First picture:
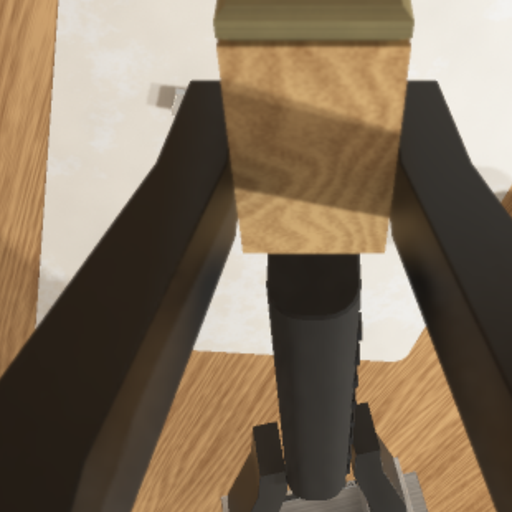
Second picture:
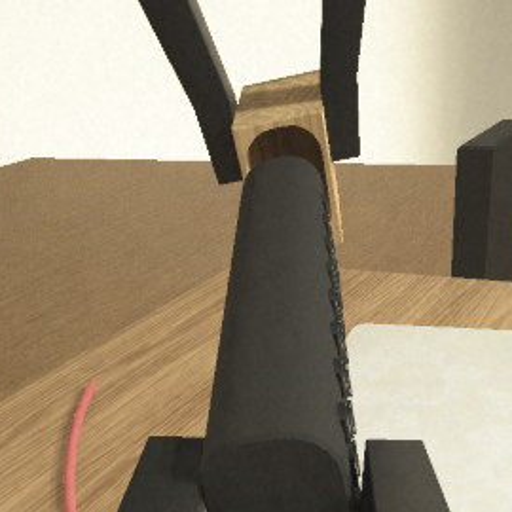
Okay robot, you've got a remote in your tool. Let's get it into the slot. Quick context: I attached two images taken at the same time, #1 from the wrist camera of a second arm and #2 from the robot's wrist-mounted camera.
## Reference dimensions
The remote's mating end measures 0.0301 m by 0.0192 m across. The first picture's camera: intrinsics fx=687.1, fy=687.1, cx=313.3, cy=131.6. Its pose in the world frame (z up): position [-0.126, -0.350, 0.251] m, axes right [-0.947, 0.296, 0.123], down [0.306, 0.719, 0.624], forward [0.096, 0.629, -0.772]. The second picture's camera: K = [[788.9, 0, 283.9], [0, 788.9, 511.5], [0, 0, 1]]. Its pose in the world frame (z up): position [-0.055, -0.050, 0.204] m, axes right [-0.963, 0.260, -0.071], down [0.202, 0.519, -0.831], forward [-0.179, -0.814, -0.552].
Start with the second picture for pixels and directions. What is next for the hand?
It's lined up and straight, so push it straight in.

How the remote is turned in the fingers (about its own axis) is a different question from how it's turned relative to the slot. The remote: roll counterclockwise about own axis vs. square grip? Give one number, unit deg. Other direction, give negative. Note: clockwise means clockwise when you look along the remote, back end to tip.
11.9

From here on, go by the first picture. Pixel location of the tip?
(313, 252)

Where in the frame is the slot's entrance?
(313, 176)

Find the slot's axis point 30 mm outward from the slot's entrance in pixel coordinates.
(313, 267)

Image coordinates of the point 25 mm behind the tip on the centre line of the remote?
(314, 314)

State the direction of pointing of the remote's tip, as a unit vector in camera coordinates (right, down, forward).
[-0.01, -0.70, -0.72]

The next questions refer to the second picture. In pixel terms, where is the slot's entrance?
(289, 188)

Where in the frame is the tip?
(288, 221)

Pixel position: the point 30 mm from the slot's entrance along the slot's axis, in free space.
(288, 231)

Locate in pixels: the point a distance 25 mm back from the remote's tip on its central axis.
(288, 263)

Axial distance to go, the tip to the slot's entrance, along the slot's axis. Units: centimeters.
2.42 cm

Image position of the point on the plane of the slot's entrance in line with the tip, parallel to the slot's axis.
(289, 188)

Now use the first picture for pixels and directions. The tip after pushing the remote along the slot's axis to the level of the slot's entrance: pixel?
(313, 176)
